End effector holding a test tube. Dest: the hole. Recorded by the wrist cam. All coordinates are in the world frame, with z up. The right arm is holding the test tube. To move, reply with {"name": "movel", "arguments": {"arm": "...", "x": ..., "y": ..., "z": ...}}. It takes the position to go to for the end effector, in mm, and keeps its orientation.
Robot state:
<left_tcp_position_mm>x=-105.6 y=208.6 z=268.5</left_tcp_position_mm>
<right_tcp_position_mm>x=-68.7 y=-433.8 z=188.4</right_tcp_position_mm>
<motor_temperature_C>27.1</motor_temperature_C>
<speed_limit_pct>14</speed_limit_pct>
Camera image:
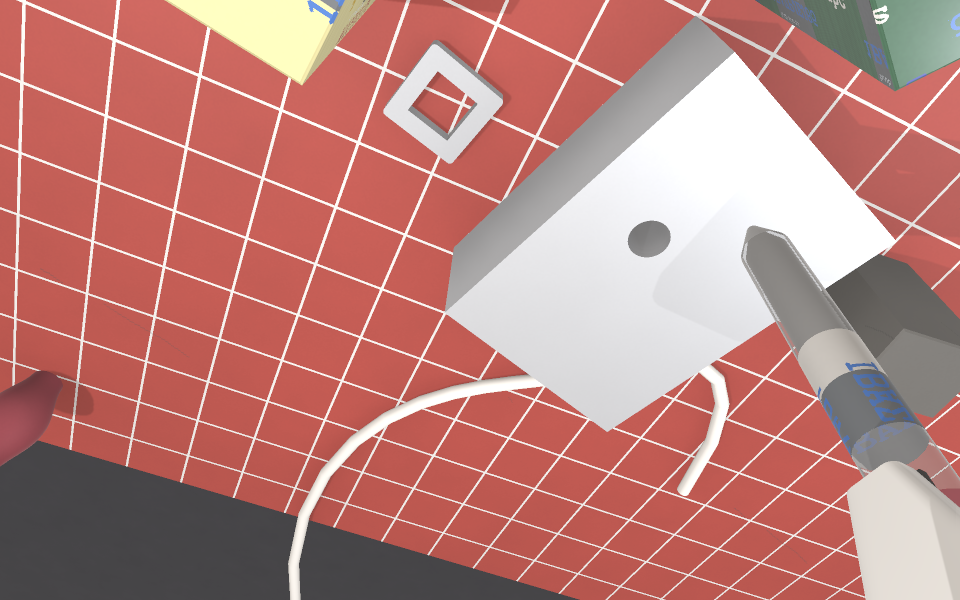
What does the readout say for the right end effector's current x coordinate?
-68.7 mm
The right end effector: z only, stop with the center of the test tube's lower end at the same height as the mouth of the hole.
{"name": "movel", "arguments": {"arm": "right", "x": -68.7, "y": -433.8, "z": 152.9}}
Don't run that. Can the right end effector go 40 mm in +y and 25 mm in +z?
{"name": "movel", "arguments": {"arm": "right", "x": -68.7, "y": -393.8, "z": 213.4}}
